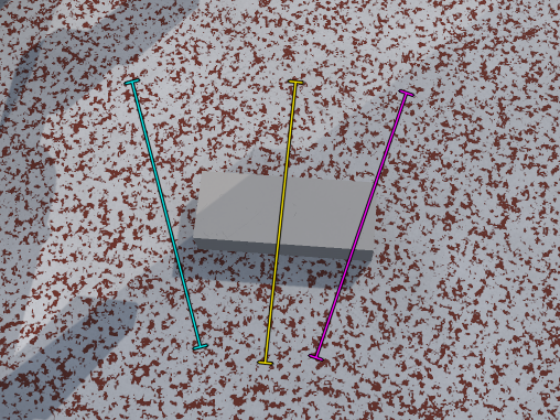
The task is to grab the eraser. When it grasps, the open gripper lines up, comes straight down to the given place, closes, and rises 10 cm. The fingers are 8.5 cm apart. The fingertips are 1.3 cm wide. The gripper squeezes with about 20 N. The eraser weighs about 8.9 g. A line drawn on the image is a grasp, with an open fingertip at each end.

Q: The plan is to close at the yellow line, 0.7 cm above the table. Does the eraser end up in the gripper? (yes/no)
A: yes
